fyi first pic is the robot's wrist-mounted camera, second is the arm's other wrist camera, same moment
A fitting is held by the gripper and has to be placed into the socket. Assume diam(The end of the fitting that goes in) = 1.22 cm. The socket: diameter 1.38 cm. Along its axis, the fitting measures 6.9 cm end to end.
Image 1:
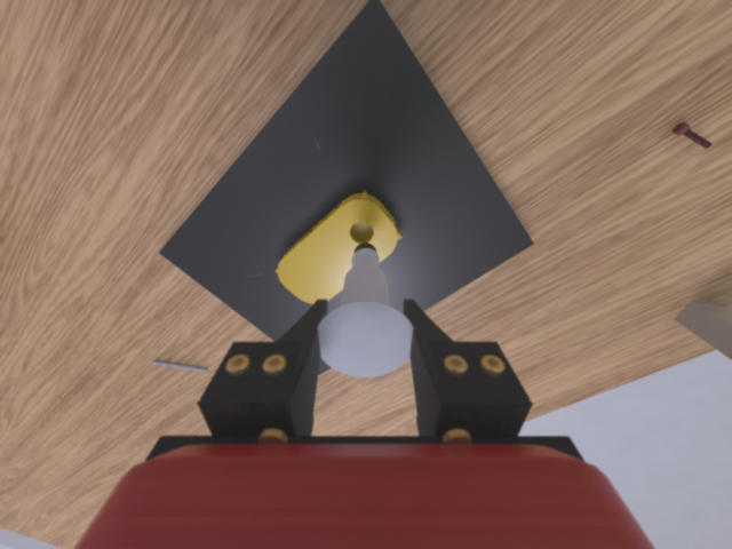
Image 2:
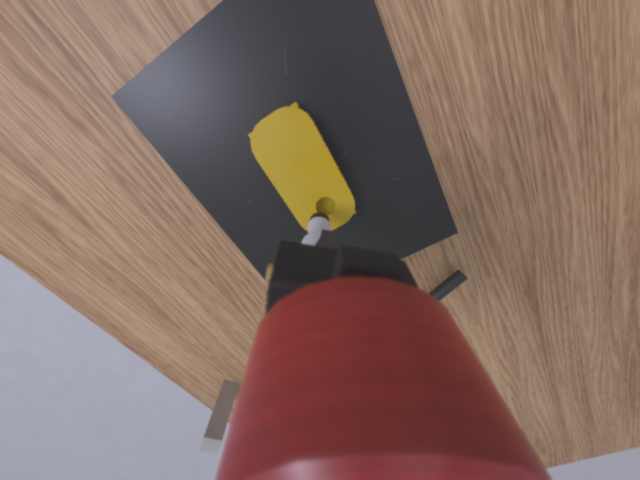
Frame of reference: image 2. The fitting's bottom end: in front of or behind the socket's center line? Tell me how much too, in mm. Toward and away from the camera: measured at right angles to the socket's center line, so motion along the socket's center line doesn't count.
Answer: 2.2 mm behind
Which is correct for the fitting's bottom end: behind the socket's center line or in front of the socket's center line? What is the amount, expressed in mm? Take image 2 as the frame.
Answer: 2.2 mm behind
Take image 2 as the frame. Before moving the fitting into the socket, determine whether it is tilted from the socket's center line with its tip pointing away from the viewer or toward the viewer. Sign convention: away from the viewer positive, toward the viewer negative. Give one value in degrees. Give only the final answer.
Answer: -3
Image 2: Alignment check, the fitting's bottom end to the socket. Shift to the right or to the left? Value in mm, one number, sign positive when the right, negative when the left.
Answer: 4.5
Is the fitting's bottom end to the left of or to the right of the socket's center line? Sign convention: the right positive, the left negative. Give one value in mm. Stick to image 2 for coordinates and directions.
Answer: -4.5
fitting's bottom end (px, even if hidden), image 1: (365, 252)
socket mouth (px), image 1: (361, 232)
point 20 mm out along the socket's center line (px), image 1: (359, 246)
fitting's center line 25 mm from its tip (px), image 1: (365, 275)
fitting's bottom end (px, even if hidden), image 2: (319, 220)
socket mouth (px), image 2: (325, 206)
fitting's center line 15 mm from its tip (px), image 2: (319, 232)
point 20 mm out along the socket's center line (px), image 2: (326, 217)
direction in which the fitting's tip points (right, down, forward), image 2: [0.00, -0.49, 0.87]
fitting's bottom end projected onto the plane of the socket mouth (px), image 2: (319, 210)
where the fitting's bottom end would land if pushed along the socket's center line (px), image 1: (367, 239)
